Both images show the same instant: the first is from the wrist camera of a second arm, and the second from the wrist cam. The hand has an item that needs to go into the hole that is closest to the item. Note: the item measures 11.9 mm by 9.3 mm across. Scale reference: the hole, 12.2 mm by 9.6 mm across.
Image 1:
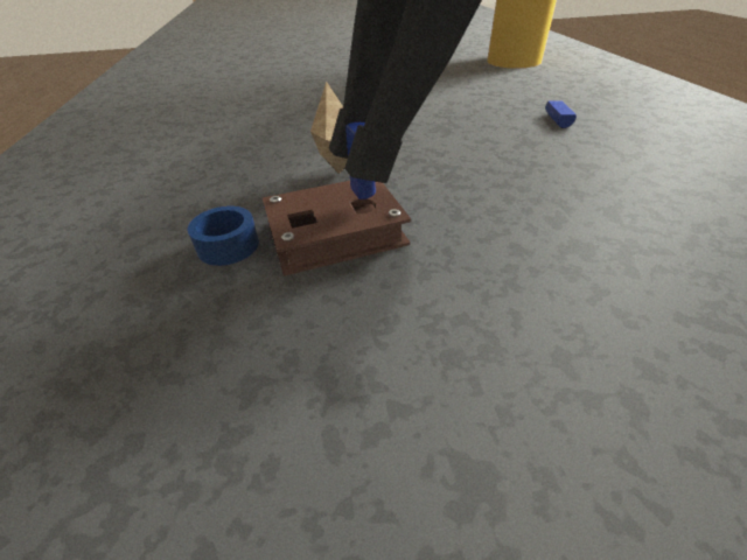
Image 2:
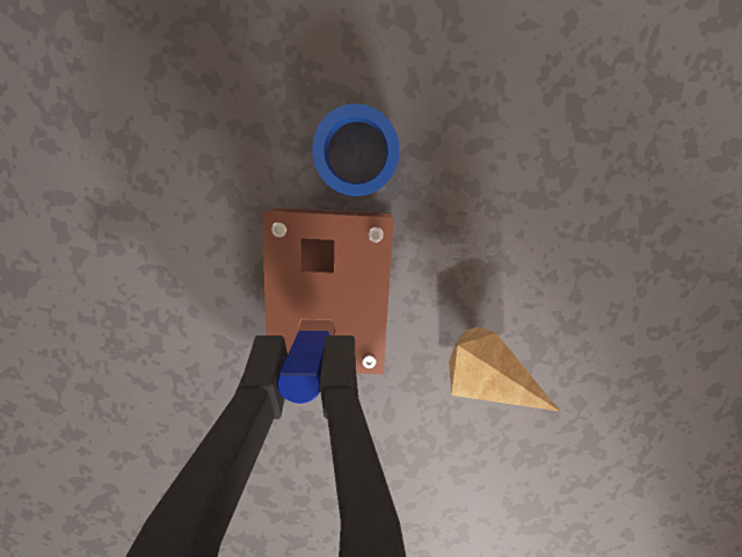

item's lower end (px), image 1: (361, 193)
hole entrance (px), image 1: (361, 206)
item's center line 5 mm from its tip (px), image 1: (361, 182)
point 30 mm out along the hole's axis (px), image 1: (357, 139)
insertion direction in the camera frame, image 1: [0.03, 0.74, 0.67]
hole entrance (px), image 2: (316, 329)
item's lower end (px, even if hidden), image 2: (313, 339)
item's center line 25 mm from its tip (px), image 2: (300, 378)
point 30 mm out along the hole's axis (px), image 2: (301, 374)
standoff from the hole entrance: 6.2 mm
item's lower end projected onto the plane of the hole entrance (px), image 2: (316, 331)
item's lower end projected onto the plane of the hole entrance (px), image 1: (362, 205)

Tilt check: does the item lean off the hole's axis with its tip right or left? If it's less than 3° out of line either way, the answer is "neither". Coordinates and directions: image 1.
neither

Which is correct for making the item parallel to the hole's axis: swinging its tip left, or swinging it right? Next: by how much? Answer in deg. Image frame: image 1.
0°

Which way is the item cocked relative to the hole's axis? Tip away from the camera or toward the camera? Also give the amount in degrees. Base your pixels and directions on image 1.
0°

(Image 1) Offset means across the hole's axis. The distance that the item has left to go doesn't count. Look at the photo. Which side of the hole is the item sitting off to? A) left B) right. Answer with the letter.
B

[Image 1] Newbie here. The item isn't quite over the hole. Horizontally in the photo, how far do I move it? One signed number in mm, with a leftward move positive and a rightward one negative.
+0.7 mm

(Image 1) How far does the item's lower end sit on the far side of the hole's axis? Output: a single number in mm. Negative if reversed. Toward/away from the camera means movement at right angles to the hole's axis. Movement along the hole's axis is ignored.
0.2
